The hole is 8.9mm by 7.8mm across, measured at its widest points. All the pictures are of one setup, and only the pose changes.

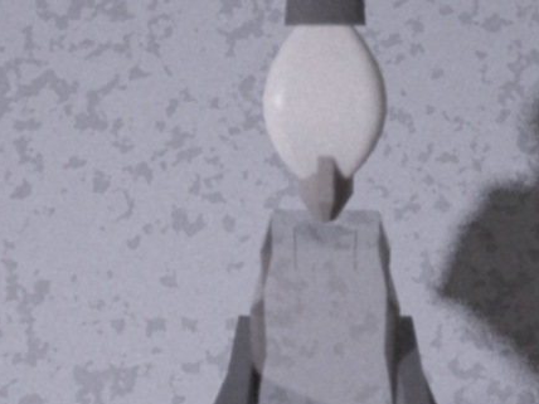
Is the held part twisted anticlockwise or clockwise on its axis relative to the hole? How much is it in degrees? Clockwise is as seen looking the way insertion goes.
0°
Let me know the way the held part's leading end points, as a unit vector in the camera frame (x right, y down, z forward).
[0.00, 0.91, 0.41]

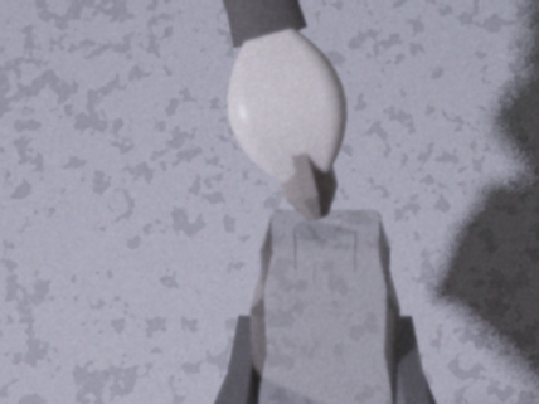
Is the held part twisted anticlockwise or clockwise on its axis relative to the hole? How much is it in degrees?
0°
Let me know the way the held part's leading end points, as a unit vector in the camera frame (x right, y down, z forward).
[0.25, 0.92, 0.31]

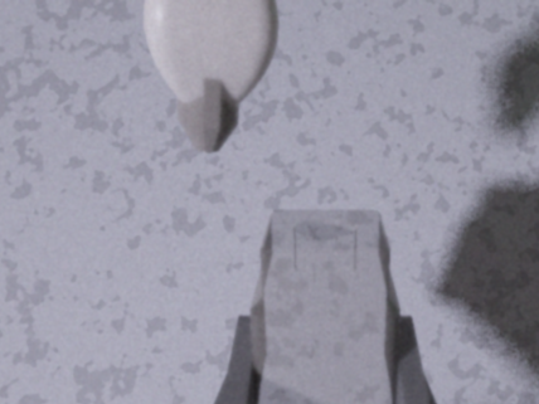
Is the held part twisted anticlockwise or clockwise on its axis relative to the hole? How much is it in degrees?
13° anticlockwise
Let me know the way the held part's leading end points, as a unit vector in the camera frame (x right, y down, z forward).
[-0.11, 0.89, 0.44]

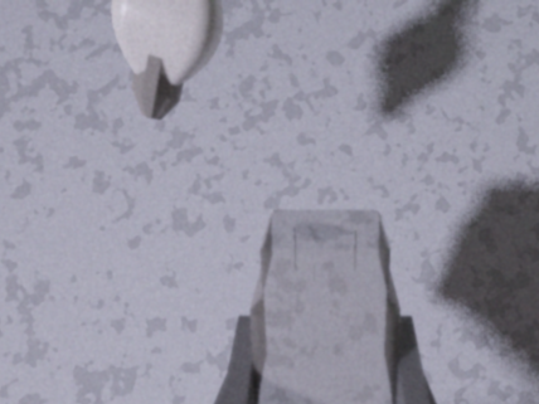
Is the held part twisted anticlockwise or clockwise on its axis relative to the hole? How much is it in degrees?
0°
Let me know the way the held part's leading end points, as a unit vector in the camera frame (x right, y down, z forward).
[-0.28, 0.90, 0.34]

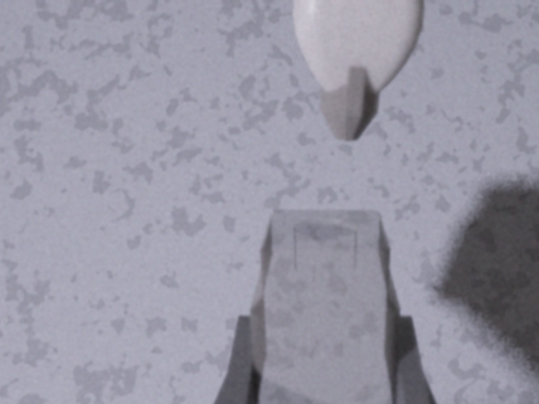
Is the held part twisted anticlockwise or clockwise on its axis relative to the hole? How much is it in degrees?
4° anticlockwise
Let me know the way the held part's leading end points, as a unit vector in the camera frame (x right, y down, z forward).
[-0.07, 0.90, 0.43]

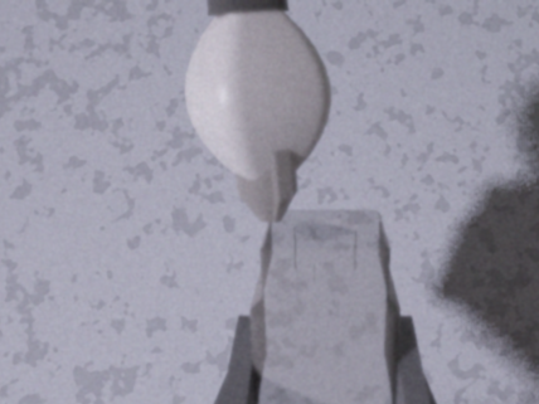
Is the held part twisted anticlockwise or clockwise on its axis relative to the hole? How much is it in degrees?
31° anticlockwise
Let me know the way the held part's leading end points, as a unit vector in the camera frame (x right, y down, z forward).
[0.06, 0.91, 0.42]

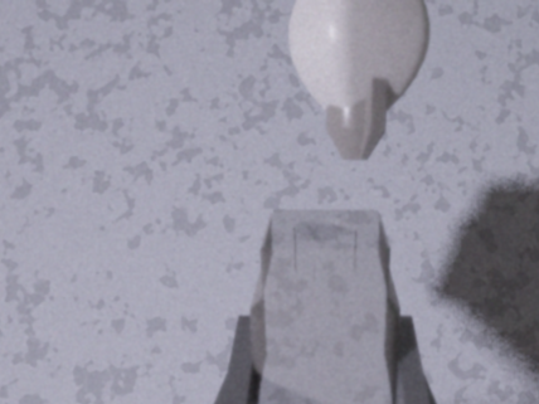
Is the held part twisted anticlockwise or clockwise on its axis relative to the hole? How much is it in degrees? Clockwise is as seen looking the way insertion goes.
29° anticlockwise
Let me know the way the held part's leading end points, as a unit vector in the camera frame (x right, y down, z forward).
[-0.02, 0.98, 0.20]

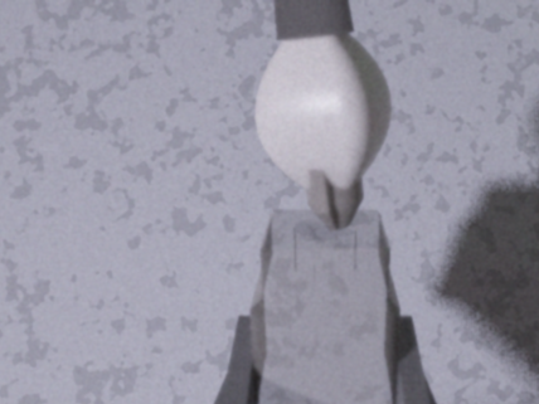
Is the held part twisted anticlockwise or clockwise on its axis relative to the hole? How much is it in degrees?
22° clockwise
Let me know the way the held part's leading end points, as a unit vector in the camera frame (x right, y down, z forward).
[0.13, 0.87, 0.47]
